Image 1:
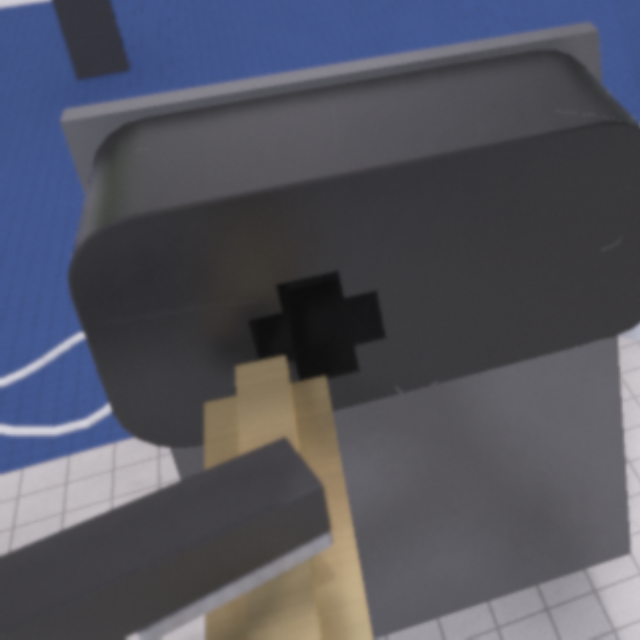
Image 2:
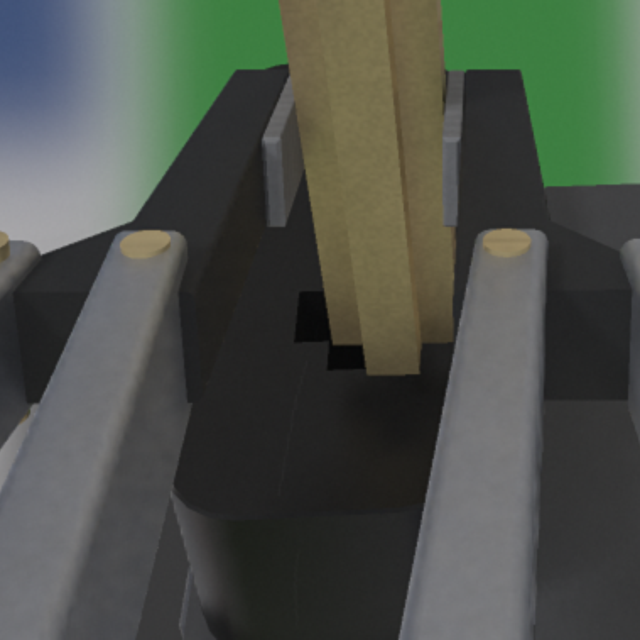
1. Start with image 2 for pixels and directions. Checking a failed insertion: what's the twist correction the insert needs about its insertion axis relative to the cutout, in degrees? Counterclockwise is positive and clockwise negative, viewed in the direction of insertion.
2.5°
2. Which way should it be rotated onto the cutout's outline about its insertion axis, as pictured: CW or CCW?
CCW
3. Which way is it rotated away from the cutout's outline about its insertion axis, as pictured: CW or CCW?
CW
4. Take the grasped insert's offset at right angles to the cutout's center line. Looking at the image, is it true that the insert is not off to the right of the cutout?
No
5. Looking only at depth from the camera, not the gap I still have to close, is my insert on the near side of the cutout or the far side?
It's on the near side.
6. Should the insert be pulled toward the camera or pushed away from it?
pushed
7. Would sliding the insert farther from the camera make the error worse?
No
